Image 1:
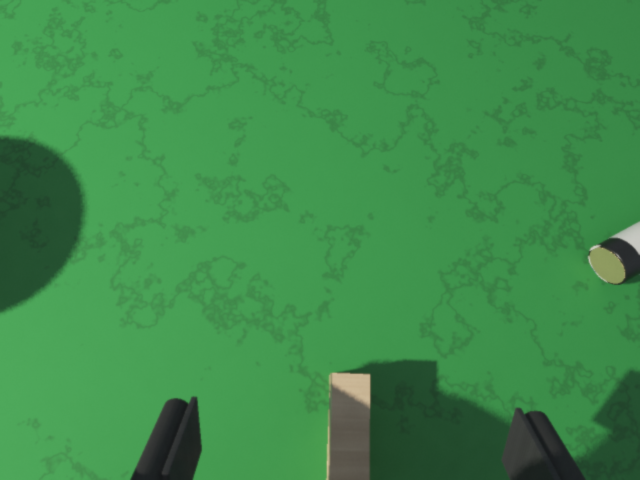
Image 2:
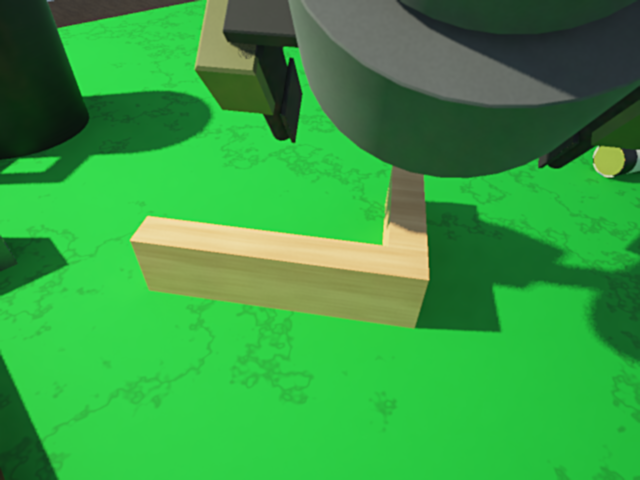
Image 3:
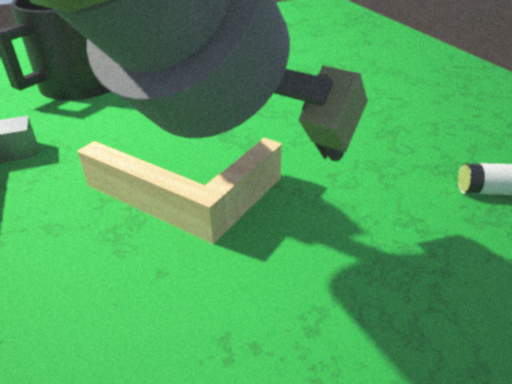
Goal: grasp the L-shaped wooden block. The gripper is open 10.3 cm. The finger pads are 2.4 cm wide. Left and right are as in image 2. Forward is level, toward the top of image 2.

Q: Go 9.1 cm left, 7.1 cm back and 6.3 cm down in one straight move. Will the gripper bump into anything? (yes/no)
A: yes
